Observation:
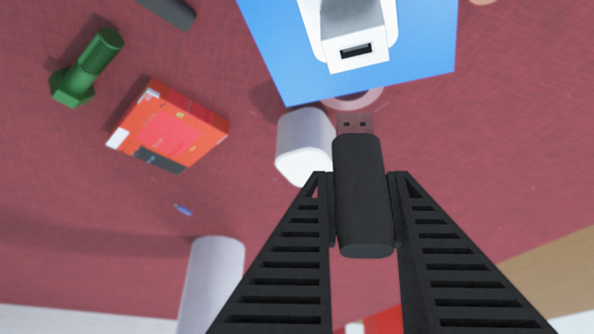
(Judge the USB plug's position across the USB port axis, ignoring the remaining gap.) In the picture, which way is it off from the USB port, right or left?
left

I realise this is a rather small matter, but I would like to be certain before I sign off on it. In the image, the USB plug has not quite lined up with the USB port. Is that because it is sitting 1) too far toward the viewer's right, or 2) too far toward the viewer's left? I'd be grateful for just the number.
2

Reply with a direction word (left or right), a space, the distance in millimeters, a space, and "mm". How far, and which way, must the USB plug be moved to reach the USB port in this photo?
right 3 mm

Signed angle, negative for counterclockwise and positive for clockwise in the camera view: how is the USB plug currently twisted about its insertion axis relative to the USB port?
16°

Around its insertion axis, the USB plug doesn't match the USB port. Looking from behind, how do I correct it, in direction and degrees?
Counter-clockwise by 16°

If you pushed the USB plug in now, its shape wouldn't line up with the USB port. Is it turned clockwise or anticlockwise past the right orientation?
It's turned clockwise past it.

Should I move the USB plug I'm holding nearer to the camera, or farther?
I should move it nearer.

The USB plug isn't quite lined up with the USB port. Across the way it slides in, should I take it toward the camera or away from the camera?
toward

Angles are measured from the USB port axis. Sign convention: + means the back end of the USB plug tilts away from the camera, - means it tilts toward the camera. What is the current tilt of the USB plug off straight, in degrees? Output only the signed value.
-3

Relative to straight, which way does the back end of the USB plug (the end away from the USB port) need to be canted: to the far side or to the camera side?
Far side
